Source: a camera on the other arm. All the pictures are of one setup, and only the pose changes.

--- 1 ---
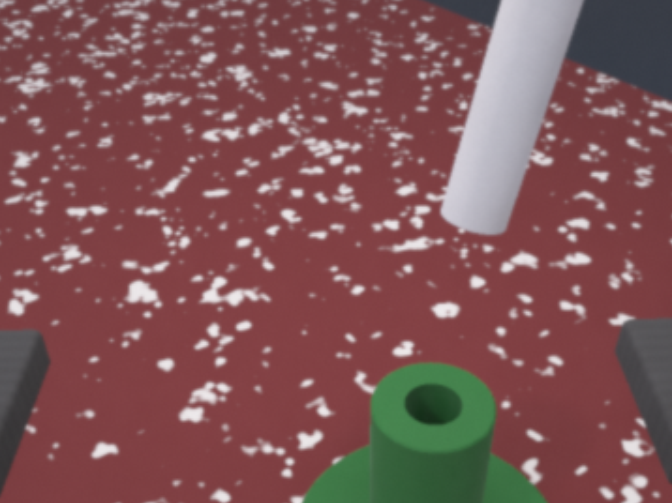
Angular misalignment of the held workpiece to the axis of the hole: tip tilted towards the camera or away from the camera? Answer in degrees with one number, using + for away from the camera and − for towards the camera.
-11
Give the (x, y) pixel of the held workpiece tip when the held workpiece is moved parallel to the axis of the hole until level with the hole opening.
(455, 388)
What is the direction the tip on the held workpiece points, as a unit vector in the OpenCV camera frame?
[-0.20, 0.83, 0.51]

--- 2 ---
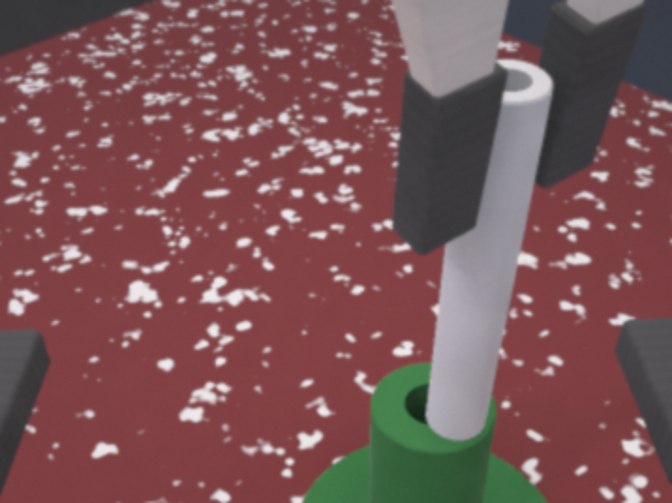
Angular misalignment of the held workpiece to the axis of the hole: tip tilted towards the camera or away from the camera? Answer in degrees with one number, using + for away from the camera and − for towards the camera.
5
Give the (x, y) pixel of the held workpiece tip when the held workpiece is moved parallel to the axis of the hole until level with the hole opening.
(455, 423)
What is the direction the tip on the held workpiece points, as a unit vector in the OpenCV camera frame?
[0.00, 0.69, 0.72]

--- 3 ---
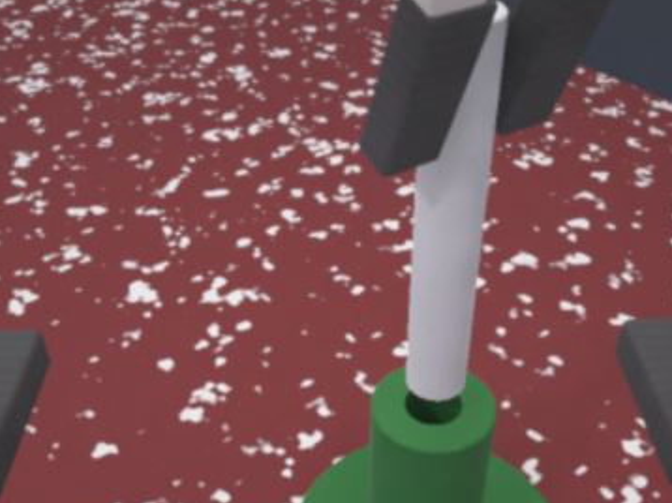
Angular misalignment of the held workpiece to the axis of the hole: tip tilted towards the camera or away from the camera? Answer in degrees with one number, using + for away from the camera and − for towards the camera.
0
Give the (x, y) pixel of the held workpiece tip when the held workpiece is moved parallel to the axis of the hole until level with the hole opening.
(433, 404)
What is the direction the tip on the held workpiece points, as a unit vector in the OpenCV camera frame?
[0.01, 0.75, 0.66]

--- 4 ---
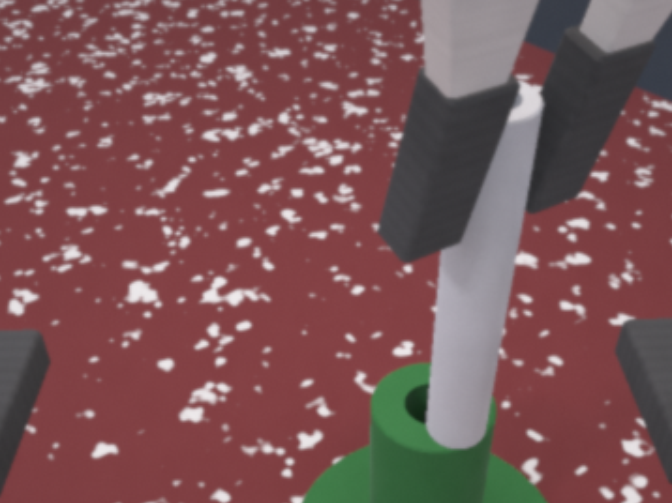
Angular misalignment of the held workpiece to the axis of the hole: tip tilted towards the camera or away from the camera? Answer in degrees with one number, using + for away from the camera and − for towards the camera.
6
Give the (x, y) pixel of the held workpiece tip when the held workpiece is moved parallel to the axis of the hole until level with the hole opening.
(455, 427)
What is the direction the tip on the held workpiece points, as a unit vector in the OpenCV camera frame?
[0.02, 0.68, 0.74]

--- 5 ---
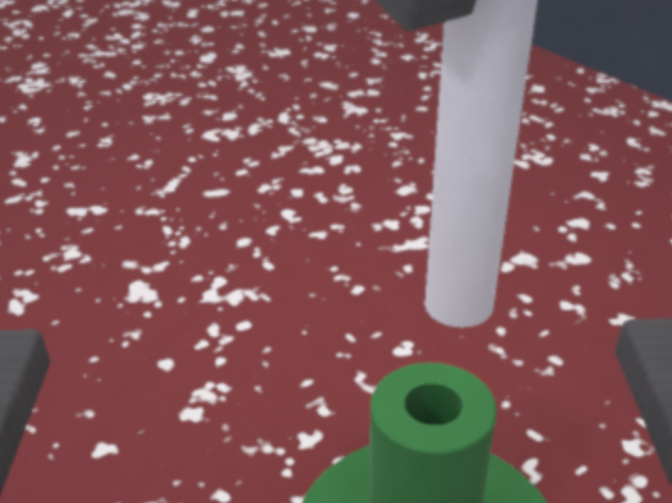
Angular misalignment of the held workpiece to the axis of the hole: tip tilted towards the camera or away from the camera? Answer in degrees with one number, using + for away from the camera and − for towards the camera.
2
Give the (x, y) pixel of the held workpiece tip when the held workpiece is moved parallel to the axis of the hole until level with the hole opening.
(446, 425)
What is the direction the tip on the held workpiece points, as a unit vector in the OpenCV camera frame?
[0.02, 0.73, 0.68]

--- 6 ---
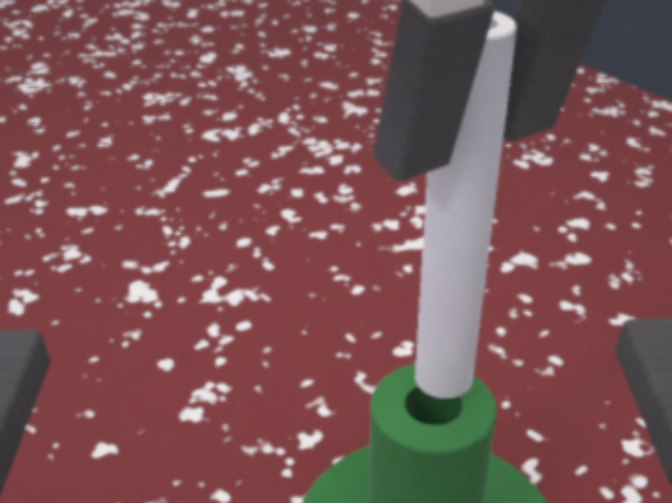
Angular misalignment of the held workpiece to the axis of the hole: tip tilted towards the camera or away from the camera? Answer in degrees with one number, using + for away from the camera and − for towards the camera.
0
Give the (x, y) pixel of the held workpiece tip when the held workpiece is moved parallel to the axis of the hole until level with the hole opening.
(442, 390)
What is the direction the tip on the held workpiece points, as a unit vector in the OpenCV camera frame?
[0.01, 0.75, 0.66]

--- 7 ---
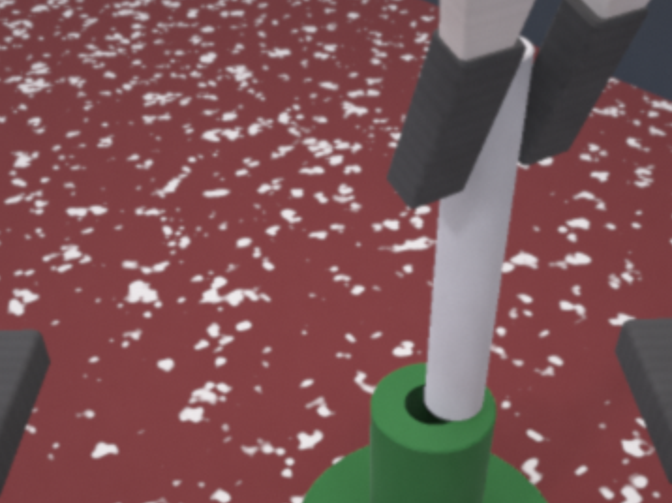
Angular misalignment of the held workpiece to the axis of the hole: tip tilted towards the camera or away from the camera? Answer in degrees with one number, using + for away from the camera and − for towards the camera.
0
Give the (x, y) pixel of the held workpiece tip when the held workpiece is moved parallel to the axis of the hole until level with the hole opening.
(452, 405)
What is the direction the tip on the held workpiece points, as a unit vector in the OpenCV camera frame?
[0.01, 0.75, 0.66]
